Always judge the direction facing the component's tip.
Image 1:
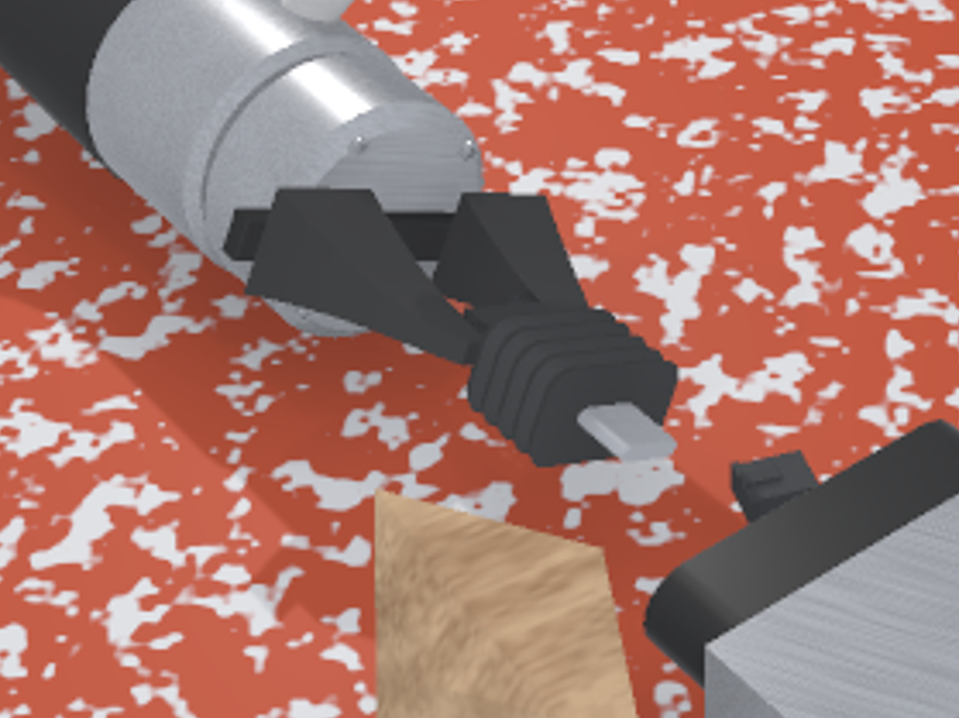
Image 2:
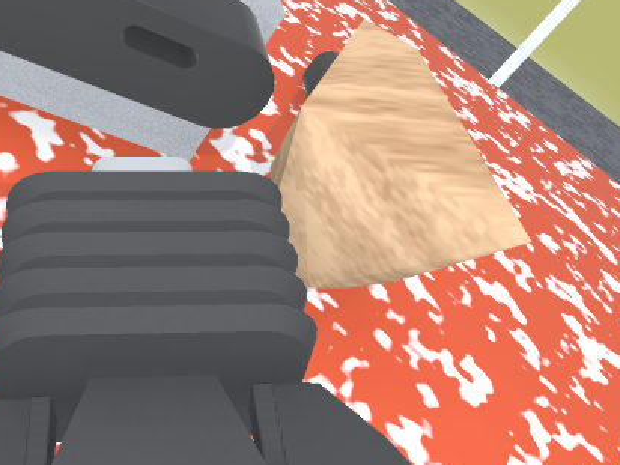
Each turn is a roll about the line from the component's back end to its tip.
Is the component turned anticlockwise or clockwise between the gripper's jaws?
anticlockwise
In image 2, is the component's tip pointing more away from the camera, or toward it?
away
